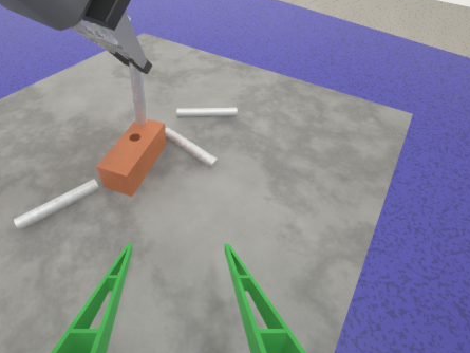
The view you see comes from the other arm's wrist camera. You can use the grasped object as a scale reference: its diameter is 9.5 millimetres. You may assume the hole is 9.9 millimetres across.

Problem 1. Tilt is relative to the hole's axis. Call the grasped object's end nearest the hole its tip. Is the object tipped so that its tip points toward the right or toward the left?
Its tip points toward the left.
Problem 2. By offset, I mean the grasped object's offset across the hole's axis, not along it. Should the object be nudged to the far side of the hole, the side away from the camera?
No
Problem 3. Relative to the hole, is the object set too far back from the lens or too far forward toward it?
Too far back from the lens, 13.1 mm.
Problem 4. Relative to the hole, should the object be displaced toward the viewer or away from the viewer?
Toward the viewer
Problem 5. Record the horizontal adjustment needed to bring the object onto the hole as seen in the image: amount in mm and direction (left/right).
7.6 mm left
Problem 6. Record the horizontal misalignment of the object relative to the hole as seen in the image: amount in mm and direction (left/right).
7.6 mm right
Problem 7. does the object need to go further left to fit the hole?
yes
